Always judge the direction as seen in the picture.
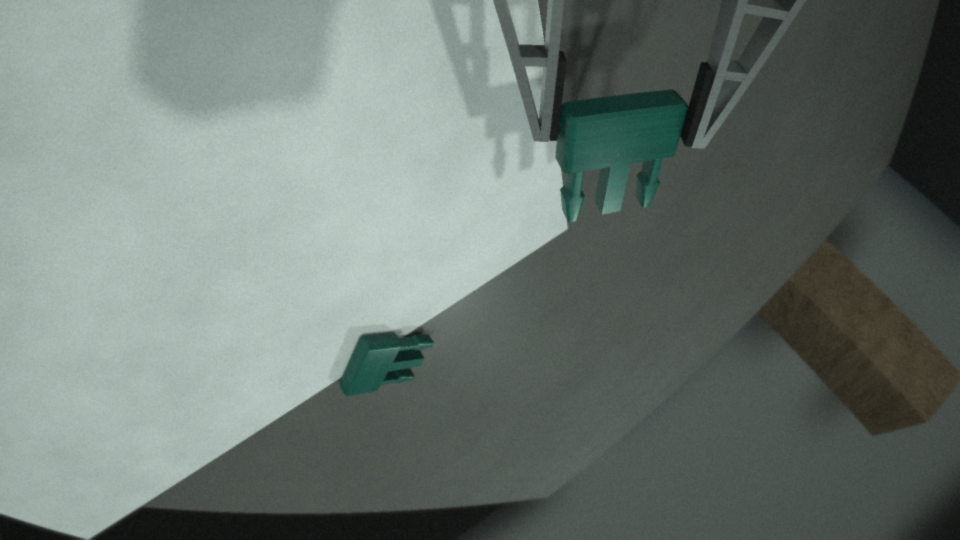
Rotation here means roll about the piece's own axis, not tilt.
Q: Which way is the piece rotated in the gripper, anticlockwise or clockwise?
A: Anticlockwise
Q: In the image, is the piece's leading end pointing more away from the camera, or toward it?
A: Away
